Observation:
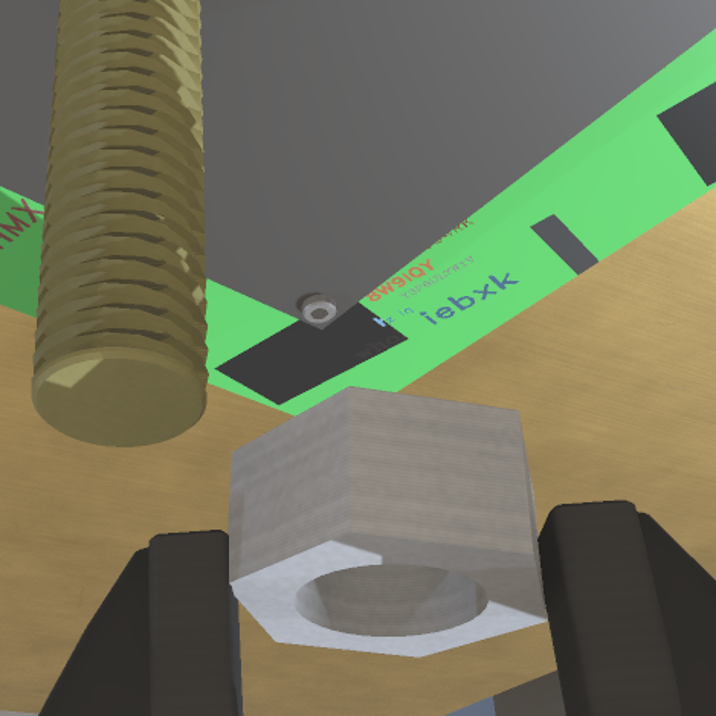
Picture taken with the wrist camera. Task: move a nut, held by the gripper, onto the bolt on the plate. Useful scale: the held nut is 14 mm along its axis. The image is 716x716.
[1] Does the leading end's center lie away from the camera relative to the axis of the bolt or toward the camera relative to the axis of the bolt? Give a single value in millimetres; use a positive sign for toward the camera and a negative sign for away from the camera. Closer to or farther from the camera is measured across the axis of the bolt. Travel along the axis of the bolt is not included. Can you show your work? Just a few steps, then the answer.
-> Leading end at [385, 469], bolt at [119, 406]
Gap along the axis ≈ 2.5 mm
Pushed straight on, it lands at [383, 446]
Its miss has a component of 52.8 px away from the camera
Scale that way ≈ 5.62 px/mm
Offset = 52.8 / 5.62 = 9.4 mm
Answer: -9.4
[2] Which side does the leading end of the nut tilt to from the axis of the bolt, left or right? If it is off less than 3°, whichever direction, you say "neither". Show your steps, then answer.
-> Leading end at [385, 469]
10 mm back along its center line: [388, 566]
If it were straight, that would be at [396, 567]
The difference has a component of 7.9 px left
At about 11.16 px/mm, that's 7.9 / 11.16 = 0.7 mm
Its rear end leans asin(0.7 / 10) = 4° that way, so its leading end points right
Answer: right
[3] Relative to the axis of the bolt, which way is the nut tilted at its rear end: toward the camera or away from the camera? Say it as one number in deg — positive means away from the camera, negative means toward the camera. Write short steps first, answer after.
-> If it were straight, the nut would be seen about 62° from end-on
It's seen about 60° from end-on
Its rear end leans 62 - 60 = 2° toward the camera, so its leading end points away from the camera
Answer: -2
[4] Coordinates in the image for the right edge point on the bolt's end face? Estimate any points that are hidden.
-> [201, 402]
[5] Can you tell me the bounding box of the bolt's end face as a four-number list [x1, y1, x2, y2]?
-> [36, 358, 201, 447]
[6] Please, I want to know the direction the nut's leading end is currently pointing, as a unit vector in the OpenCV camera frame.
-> [0.05, -0.89, 0.45]
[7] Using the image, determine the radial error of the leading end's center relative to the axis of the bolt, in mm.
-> 25.7 mm
